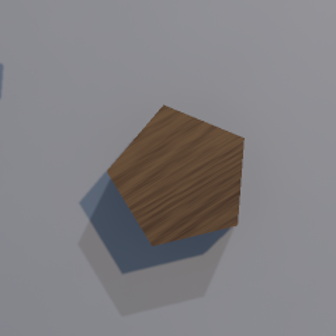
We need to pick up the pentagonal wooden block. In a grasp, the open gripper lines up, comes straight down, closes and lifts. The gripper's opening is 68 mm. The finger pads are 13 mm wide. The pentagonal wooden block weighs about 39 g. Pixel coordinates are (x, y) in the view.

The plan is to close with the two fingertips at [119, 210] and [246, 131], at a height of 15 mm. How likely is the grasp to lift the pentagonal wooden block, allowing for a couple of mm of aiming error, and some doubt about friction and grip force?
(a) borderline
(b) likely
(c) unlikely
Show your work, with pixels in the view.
Way in: clear.
The fingers overlap it by 10 mm from their tips.
Width at the pads: 58 mm
Once gripped, the pads press on it head-on.
Weight: about 39 g
Center of mass: [182, 177], 4 mm horizontally from the middle of where it's gripped
The pads can hold that.
Answer: b
